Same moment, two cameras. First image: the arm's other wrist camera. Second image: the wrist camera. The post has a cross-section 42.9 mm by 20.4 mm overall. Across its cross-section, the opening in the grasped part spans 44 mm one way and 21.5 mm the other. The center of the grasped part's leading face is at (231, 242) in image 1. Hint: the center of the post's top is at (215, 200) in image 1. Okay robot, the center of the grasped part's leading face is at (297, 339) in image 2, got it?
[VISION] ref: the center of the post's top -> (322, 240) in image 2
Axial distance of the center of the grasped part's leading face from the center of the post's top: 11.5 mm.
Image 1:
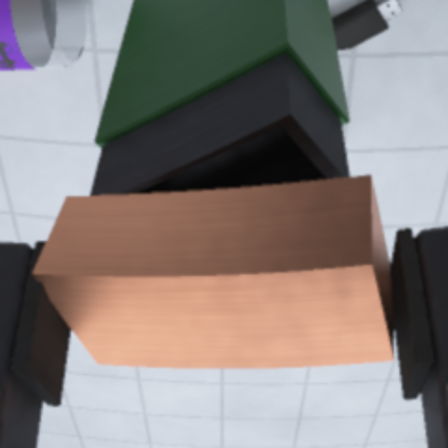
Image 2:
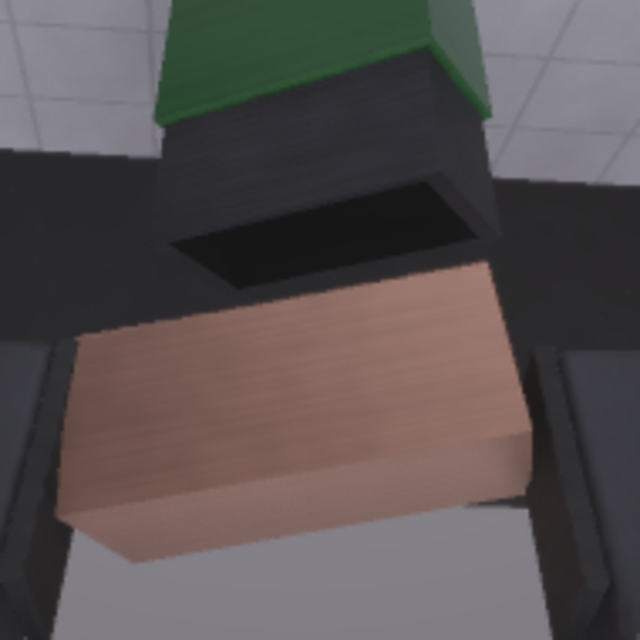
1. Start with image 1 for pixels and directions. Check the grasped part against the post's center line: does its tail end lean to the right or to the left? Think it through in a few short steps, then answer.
Leading end at (231, 242)
10 mm back along its center line: (222, 290)
If it were straight, that would be at (230, 290)
The difference has a component of 7.7 px to the left
At about 6.64 px/mm, that's 7.7 / 6.64 = 1.2 mm
Its tail end leans asin(1.2 / 10) = 7° that way, so its leading end points to the right
Answer: Left
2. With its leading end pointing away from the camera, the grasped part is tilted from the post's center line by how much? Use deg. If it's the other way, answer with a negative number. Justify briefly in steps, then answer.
If it were straight, the grasped part would be seen about 49° from end-on
It's seen about 52° from end-on
Its tail end leans 52 - 49 = 3° further from the camera, so its leading end points nearer to the camera
Answer: -3
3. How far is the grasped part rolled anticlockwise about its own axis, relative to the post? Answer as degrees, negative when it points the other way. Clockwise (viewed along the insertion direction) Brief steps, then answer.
Across its leading end, its midline runs from (95, 245) to (383, 228)
Matched to the post, that would run from (118, 273) to (367, 196)
So it's rolled about 19° clockwise
Answer: -19
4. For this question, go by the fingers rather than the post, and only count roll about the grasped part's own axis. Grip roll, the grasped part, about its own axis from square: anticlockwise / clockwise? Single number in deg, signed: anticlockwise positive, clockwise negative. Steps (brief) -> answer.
Across its leading end, its midline runs from (95, 245) to (383, 228)
Square in the fingers, that would run from (88, 230) to (384, 245)
So it's rolled about 10° anticlockwise
Answer: 10
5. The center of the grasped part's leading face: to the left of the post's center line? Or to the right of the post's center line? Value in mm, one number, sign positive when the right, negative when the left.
2.9
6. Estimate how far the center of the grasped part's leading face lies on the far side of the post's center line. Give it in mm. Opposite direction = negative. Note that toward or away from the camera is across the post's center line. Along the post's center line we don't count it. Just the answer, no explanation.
-2.2
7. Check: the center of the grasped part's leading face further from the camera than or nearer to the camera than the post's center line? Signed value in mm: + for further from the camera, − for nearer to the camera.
-2.2
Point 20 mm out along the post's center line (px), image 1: (210, 289)
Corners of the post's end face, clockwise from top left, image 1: (86, 207), (290, 113), (351, 186), (154, 268)
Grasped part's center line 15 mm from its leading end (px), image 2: (311, 483)
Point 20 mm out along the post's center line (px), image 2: (323, 413)
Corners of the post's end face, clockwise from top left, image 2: (147, 243), (442, 171), (501, 237), (228, 295)
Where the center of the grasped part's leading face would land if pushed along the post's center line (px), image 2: (298, 246)
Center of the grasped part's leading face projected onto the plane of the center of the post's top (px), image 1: (233, 193)
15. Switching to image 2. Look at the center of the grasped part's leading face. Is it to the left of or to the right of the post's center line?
Left
